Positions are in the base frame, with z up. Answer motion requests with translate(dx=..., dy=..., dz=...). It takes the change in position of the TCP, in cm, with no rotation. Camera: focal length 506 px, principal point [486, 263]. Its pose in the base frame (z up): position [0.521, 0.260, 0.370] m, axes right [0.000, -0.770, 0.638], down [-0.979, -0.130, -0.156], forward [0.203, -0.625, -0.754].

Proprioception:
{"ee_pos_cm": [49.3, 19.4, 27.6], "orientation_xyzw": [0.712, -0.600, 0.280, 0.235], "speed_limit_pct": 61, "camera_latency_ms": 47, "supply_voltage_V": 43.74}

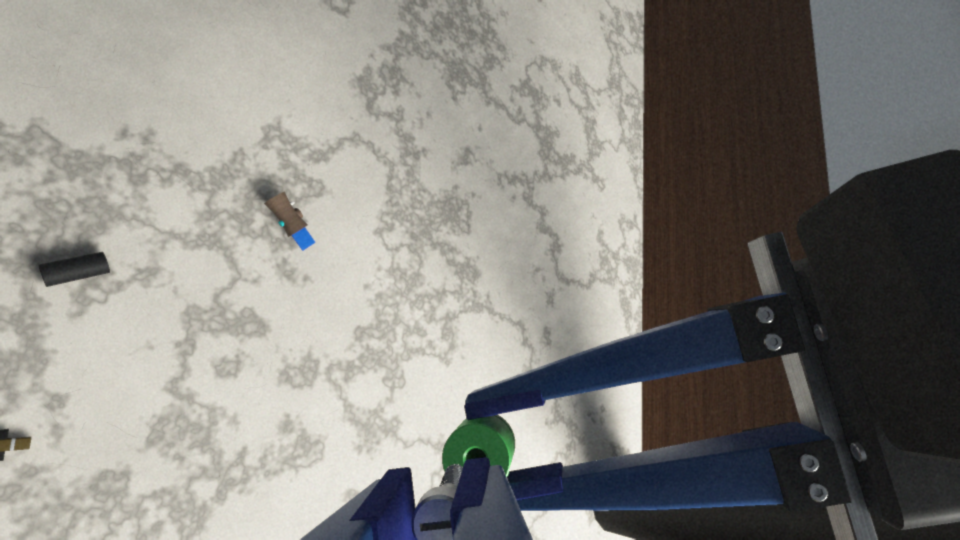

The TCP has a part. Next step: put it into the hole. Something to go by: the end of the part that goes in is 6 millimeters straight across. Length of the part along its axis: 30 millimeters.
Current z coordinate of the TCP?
27.6 cm
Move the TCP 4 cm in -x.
translate(dx=-4.0, dy=0.0, dz=0.0)
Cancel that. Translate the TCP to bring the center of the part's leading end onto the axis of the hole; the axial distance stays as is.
translate(dx=-0.3, dy=-0.1, dz=0.0)
